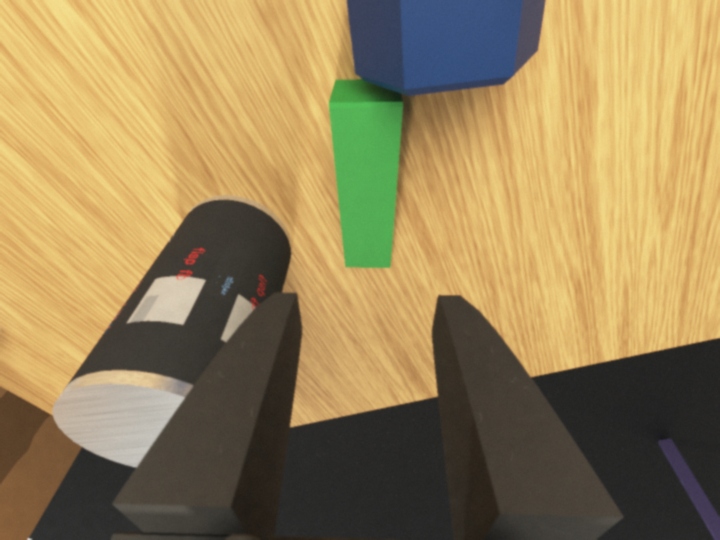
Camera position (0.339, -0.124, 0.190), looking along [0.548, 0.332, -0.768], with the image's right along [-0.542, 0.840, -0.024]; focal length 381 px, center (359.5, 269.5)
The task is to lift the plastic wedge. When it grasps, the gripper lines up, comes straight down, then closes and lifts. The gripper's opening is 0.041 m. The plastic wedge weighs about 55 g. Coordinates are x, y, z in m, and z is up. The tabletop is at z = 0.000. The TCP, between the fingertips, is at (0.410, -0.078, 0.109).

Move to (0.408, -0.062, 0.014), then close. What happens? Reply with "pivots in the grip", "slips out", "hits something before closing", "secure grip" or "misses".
hits something before closing

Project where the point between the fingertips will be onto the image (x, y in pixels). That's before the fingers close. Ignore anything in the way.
(397, 186)

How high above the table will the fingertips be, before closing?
0.014 m
